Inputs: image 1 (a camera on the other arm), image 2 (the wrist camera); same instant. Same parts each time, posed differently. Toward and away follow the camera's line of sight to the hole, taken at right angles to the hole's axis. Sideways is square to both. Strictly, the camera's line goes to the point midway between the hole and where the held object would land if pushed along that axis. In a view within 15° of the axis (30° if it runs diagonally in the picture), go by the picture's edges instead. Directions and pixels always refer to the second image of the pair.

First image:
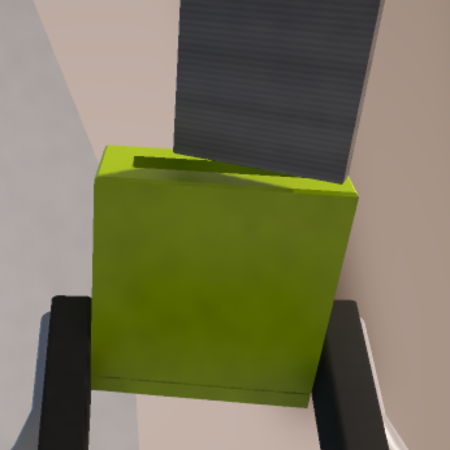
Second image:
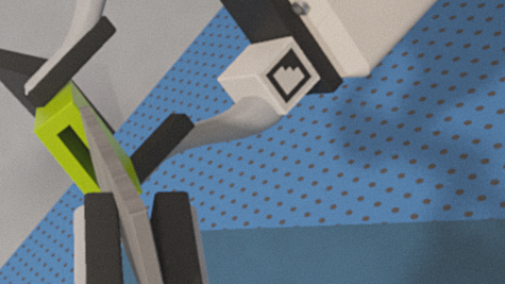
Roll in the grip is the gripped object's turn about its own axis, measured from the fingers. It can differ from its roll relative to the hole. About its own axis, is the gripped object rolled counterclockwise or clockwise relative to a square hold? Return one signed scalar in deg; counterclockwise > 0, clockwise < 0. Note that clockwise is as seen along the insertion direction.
14
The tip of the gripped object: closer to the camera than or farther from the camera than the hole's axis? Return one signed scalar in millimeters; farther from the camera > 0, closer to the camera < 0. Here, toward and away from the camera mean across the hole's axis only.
-5.1
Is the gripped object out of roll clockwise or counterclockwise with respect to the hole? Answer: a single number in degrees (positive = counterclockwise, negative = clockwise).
-23
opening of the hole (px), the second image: (89, 163)
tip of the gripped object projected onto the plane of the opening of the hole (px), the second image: (92, 143)

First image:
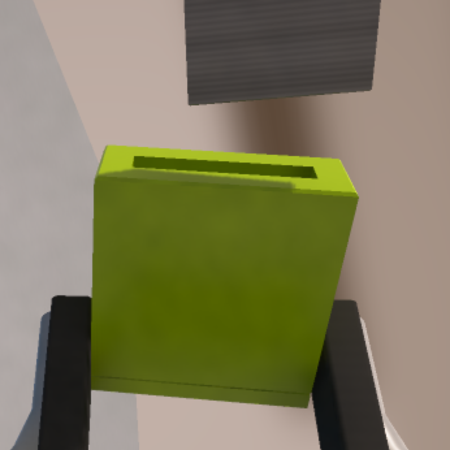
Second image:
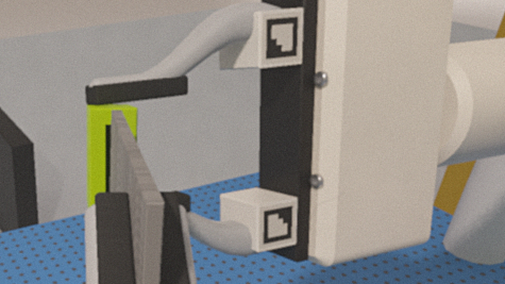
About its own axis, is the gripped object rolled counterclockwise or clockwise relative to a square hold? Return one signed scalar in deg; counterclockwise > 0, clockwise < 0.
0
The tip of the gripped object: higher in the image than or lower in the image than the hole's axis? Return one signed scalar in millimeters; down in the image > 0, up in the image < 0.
-5.3
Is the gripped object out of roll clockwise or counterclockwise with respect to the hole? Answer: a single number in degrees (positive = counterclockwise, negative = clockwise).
0
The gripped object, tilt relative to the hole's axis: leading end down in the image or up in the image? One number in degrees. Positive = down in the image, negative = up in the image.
-8
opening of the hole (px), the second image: (113, 166)
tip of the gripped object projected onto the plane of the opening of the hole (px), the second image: (113, 147)

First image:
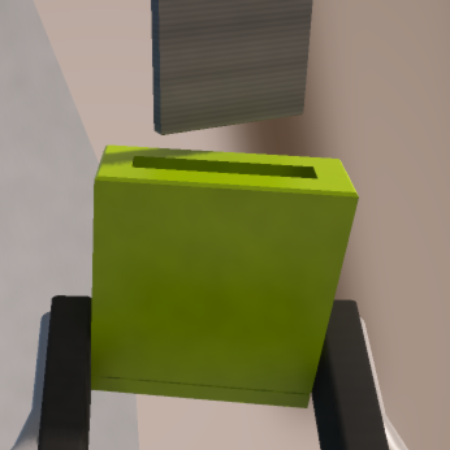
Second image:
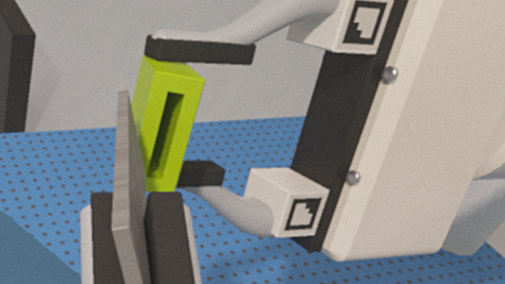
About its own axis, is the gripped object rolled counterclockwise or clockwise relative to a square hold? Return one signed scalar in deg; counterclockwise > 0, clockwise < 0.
14
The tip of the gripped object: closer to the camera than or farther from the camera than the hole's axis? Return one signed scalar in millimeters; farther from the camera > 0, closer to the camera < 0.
-6.1
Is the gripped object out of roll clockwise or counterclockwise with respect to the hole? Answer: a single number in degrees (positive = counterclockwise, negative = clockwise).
25
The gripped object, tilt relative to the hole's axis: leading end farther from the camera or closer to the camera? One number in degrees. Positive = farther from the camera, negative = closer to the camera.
-3
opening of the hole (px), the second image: (164, 137)
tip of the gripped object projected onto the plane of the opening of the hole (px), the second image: (130, 127)

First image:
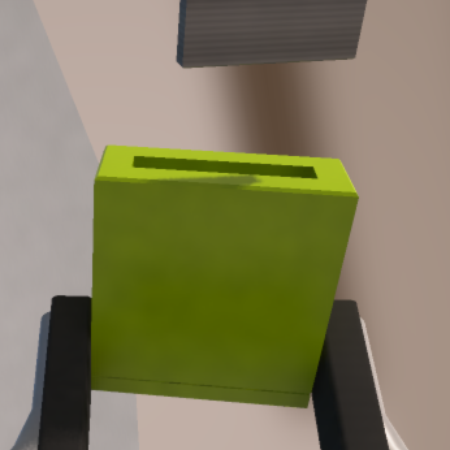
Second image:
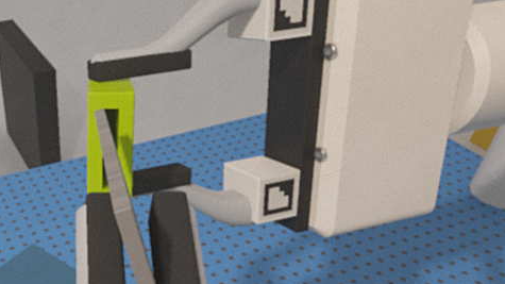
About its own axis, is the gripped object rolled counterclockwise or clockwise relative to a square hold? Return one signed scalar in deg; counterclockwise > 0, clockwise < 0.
18
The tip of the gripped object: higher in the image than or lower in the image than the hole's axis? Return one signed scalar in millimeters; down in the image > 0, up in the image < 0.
-3.4
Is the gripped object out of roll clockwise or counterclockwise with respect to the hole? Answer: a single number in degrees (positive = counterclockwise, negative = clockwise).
18
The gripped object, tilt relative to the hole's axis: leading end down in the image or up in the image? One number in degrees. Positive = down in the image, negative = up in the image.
-1
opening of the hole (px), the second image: (110, 149)
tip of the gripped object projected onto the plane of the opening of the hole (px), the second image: (110, 137)

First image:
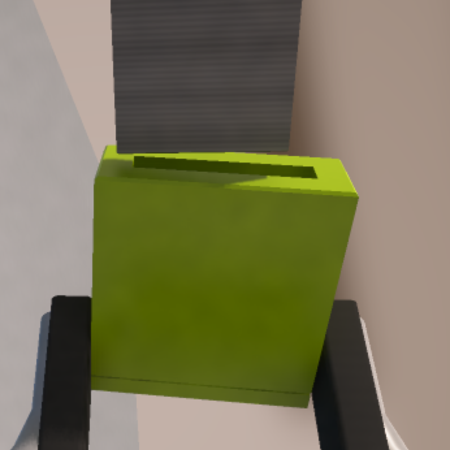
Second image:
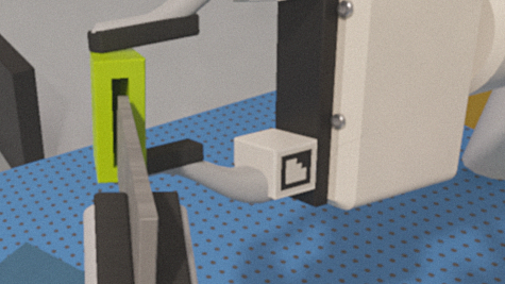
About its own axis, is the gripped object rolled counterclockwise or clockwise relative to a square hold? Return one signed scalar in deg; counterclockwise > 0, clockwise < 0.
1
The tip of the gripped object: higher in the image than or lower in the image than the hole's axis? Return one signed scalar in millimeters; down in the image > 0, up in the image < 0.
3.0
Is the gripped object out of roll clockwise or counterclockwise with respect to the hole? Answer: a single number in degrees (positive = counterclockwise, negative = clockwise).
-1
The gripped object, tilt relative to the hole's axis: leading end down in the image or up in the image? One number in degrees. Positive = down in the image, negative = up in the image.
-5
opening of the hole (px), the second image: (120, 124)
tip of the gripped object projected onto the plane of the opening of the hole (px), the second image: (121, 135)

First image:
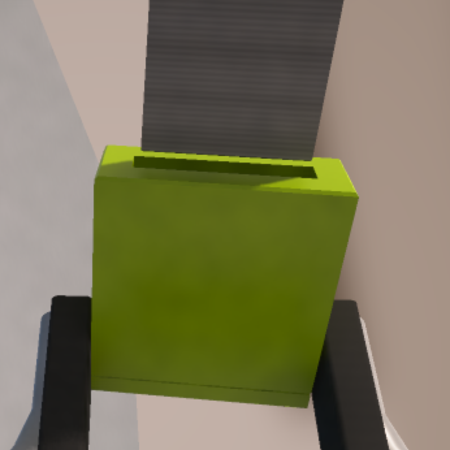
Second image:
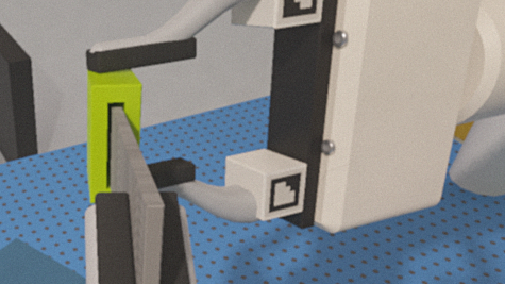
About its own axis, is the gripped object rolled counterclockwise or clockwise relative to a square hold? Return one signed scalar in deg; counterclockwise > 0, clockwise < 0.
0
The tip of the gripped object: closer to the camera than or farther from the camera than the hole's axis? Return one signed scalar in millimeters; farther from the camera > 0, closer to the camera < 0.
0.0
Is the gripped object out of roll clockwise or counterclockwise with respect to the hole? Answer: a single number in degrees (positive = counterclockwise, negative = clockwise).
0
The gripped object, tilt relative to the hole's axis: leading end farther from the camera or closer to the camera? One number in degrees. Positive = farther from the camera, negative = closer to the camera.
0
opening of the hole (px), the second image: (115, 146)
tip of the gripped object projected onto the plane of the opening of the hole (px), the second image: (115, 146)
